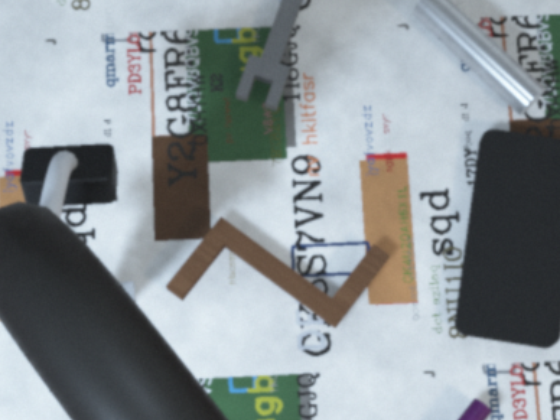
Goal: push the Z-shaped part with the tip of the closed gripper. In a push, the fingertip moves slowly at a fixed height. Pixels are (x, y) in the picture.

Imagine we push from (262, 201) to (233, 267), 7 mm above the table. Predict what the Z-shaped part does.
It slides, and turns counterclockwise by about 20° (seen from above).
